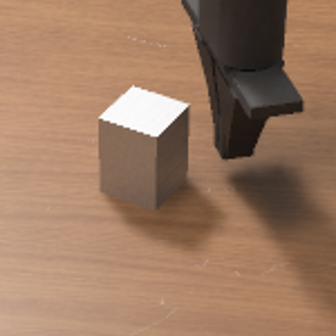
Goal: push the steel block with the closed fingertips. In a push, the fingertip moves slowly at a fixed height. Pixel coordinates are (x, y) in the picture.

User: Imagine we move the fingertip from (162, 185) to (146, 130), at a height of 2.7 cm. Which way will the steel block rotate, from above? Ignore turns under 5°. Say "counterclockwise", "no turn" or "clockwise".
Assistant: counterclockwise
